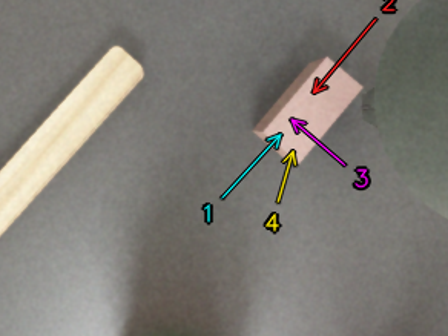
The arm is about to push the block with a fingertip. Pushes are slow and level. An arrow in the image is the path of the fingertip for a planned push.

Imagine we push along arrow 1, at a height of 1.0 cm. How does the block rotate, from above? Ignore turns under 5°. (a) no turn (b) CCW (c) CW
a
